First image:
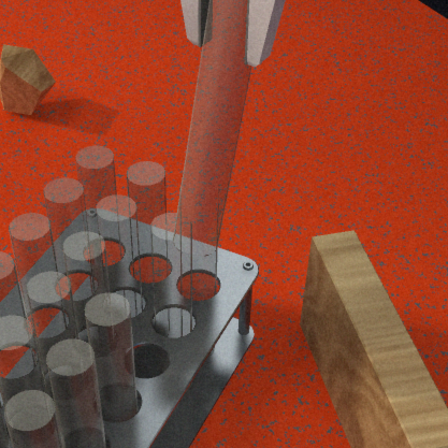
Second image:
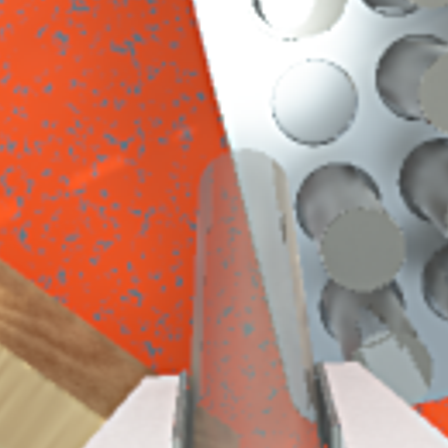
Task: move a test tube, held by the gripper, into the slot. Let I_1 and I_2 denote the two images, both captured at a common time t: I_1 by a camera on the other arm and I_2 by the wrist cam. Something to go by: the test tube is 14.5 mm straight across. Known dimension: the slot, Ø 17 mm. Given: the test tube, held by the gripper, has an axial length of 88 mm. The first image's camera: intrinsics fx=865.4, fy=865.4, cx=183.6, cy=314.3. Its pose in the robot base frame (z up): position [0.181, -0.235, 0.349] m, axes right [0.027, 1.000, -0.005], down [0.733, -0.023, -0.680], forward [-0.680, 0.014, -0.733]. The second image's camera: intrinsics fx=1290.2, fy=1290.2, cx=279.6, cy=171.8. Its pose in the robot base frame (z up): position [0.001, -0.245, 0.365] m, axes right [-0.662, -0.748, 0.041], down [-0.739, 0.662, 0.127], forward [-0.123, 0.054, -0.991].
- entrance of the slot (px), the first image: (146, 359)
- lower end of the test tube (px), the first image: (194, 245)
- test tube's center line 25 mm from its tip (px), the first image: (206, 176)
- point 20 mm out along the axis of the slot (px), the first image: (144, 323)
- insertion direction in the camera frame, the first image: [0.01, 0.68, 0.73]
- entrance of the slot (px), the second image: (314, 102)
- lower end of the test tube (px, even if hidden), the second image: (243, 189)
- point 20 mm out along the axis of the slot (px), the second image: (321, 110)
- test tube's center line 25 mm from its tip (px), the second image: (247, 253)
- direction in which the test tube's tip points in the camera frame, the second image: [-0.04, -0.35, 0.94]
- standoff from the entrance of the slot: 60 mm
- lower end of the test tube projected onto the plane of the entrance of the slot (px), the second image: (239, 148)
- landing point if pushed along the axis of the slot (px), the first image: (194, 365)

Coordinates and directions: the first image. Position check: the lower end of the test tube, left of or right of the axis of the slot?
right

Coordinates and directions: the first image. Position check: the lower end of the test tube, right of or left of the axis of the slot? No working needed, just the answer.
right

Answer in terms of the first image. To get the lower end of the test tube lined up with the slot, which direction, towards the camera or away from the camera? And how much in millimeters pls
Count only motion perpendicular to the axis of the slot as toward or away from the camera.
3 mm away

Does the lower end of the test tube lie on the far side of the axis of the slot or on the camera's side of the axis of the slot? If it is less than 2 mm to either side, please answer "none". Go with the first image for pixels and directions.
camera's side

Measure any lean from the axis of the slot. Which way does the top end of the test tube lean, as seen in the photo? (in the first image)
Right

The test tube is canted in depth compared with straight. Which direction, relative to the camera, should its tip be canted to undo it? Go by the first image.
Away from the camera

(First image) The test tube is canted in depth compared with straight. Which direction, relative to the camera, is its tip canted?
Toward the camera
